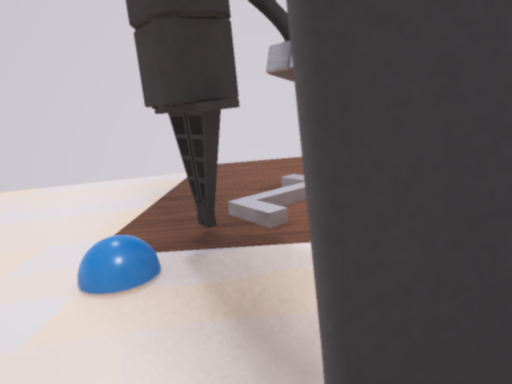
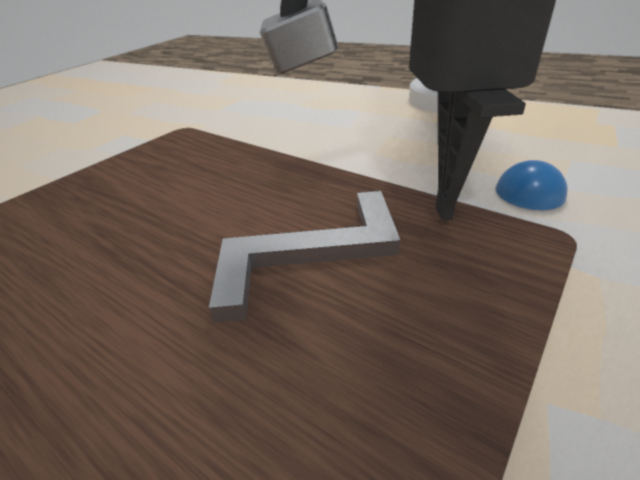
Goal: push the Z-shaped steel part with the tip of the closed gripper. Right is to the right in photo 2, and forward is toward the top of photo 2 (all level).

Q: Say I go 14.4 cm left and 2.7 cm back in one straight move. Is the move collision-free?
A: No.
